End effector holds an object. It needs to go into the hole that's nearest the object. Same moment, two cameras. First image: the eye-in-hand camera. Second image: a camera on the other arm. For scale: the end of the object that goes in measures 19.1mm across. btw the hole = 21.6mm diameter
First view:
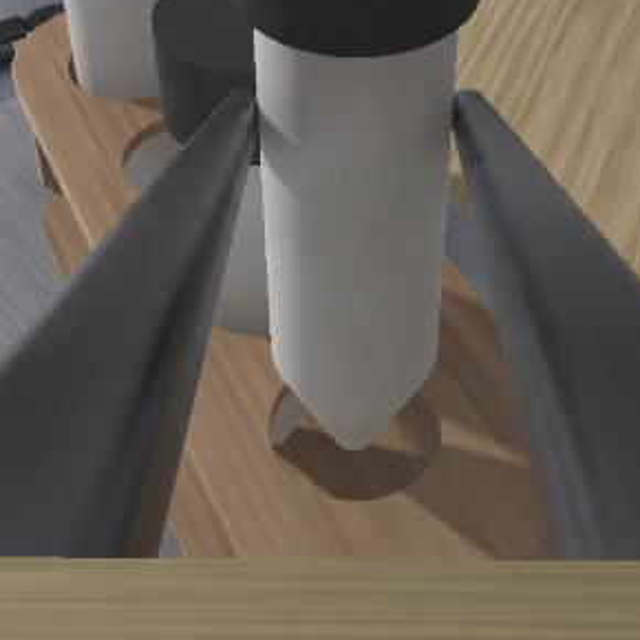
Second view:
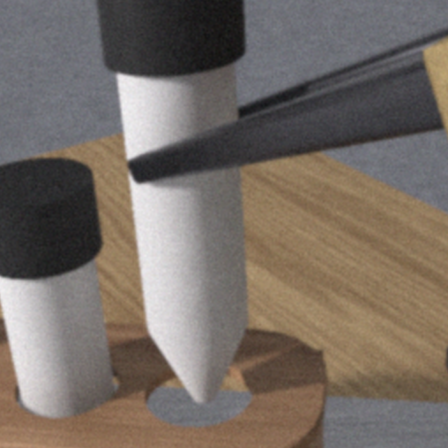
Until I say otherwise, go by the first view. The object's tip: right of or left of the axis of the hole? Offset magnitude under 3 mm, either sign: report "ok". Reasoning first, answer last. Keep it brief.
Tip at (354, 434), hole at (355, 423)
Gap along the axis ≈ 0.1 mm
Pushed straight in, it lands at (354, 434)
Its miss has a component of 1.1 px left
Scale that way ≈ 8.08 px/mm
Offset = 1.1 / 8.08 = 0.1 mm
Final answer: ok
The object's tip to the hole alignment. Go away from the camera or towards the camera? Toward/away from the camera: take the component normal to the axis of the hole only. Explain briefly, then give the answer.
The first view: tip at (354, 434), hole at (355, 423)
The second view: tip at (204, 395), hole at (198, 393)
Let g be the gap along the axis, d the offset away from the first view's camera, and s the offset to the right in the first view
s ≈ -0.1 mm
In the first view it looks -1.2 mm out along the axis: 0.59 g + 0.81 d = -1.2
In the second view it looks 1.1 mm across the axis (right is positive): -0.74 d + 0.67 s = 1.1
Solving: g = 0.1 mm, d = -1.6 mm
Final answer: Away
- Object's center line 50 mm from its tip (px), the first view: (355, 125)
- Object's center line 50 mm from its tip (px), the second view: (183, 156)
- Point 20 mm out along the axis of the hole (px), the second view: (190, 306)
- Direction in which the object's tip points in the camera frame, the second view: [0.09, 0.86, 0.51]
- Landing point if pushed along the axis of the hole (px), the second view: (204, 396)
